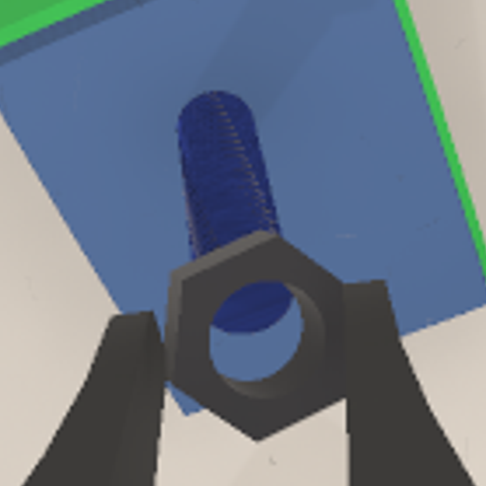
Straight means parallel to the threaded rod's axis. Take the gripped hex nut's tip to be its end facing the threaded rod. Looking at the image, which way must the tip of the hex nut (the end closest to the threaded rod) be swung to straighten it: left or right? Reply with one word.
right
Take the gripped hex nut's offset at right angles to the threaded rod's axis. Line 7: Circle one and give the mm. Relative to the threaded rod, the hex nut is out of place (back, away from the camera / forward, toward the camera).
Forward, toward the camera, 1.8 mm
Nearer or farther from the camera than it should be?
nearer
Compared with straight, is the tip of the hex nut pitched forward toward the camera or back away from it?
The tip is pitched back away from the camera.
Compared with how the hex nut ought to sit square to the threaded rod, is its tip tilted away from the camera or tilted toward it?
Away from the camera
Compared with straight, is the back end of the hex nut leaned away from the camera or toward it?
Toward the camera
